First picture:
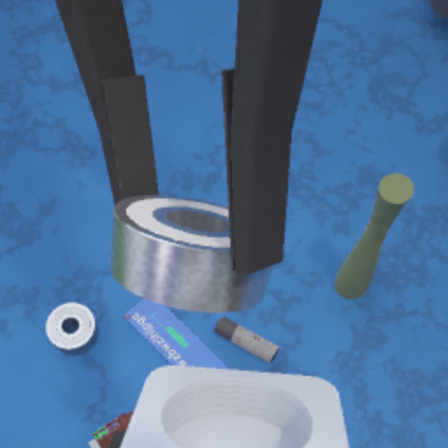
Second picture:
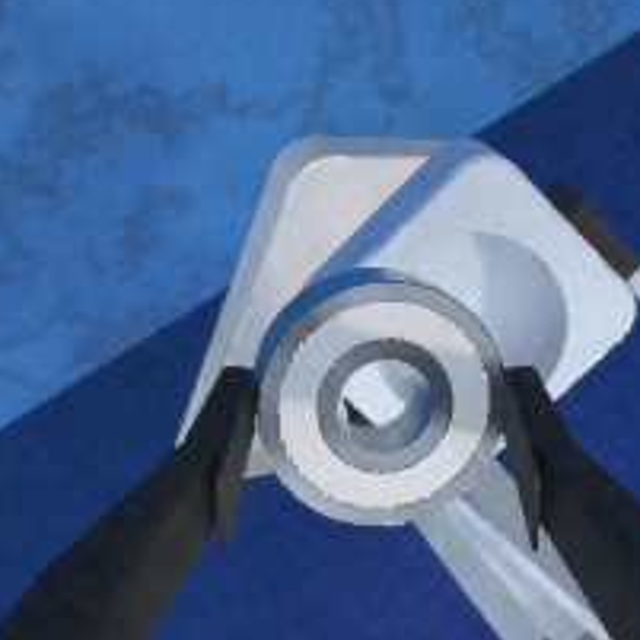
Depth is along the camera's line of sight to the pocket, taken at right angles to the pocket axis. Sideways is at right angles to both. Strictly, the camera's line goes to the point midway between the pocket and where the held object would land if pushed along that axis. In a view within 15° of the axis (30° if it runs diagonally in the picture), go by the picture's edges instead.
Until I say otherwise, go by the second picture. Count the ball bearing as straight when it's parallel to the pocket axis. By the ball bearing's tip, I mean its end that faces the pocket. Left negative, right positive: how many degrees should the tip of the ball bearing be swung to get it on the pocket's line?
8°
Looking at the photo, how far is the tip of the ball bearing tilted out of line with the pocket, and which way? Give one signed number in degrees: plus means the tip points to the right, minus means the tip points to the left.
-8°
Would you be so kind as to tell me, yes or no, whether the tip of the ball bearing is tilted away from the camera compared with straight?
Yes
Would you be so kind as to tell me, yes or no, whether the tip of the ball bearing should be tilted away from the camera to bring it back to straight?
No
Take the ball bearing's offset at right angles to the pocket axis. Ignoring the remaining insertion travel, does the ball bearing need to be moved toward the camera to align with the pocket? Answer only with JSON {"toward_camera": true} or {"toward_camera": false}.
{"toward_camera": false}
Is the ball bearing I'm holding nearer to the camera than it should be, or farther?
It's nearer than it should be.
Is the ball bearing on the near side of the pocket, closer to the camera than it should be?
Yes
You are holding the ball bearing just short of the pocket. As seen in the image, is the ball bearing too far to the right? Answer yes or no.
No
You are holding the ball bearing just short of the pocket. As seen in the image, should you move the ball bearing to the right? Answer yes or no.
Yes
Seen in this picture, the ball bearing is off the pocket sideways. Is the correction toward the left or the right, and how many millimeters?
Toward the right, 19.6 mm
